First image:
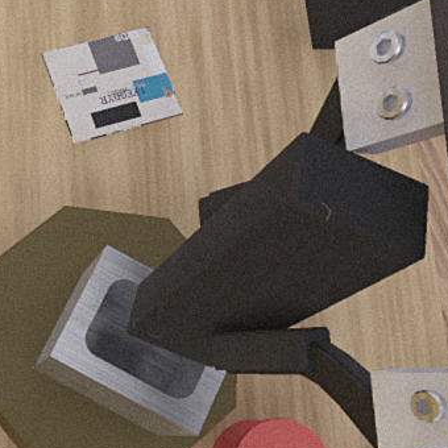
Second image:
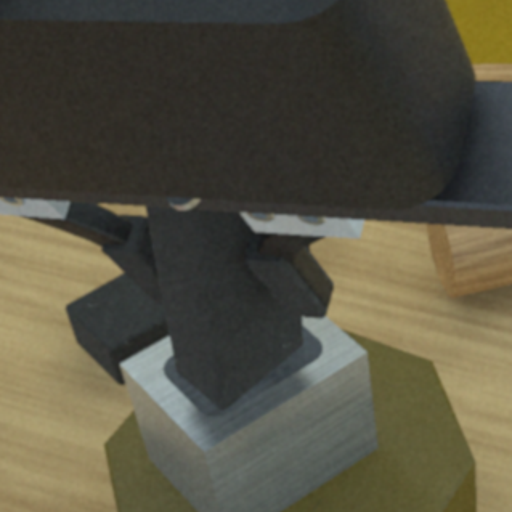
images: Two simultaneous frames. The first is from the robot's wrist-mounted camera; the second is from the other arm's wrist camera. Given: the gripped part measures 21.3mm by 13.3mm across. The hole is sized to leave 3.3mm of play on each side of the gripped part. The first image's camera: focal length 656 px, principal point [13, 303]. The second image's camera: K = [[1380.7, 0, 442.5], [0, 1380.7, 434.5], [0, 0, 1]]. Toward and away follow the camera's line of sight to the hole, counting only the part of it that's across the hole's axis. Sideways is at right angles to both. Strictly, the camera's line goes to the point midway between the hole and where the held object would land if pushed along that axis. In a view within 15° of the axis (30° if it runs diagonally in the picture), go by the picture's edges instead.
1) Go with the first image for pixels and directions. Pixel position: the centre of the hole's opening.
[151, 338]

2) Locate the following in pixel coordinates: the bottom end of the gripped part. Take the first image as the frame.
[174, 325]

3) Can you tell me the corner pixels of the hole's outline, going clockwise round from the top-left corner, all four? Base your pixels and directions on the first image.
[116, 272], [222, 329], [187, 405], [78, 347]

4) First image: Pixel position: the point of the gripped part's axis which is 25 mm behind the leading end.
[234, 283]

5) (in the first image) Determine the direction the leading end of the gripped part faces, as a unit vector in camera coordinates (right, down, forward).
[-0.22, 0.35, 0.91]

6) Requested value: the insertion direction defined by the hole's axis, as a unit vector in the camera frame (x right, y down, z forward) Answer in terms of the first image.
[-0.10, 0.19, 0.98]

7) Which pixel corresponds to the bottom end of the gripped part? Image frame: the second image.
[240, 358]

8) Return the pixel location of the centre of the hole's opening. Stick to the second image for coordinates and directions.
[243, 358]

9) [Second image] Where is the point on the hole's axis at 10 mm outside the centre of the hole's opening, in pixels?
[235, 321]

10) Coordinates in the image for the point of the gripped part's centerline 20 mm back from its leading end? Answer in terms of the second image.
[233, 295]

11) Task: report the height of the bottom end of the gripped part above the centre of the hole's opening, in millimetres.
4.7

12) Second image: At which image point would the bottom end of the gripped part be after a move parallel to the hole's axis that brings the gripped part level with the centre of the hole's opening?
[244, 375]

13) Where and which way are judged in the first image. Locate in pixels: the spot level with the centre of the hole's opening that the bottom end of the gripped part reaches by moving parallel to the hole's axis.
[167, 328]

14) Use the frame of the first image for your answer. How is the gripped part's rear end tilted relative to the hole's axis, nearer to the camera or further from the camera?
further

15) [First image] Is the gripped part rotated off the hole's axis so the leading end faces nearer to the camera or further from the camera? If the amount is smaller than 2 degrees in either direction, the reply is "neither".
nearer

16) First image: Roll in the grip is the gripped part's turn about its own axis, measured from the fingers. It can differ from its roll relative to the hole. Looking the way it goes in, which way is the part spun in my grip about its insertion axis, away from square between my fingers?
Clockwise

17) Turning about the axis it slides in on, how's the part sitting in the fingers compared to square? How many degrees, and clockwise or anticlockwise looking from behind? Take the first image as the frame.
26.9 degrees clockwise

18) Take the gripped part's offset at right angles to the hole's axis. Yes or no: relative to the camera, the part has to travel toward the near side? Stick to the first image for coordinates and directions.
Yes

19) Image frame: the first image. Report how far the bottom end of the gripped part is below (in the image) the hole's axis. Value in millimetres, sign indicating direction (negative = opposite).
-0.4

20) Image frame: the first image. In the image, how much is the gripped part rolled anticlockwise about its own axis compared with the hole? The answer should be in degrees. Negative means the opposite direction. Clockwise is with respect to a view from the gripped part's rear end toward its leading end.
8.2

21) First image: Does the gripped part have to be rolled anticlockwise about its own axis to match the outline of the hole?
no

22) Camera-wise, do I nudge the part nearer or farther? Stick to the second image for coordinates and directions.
farther

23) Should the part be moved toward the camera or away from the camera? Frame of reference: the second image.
away from the camera
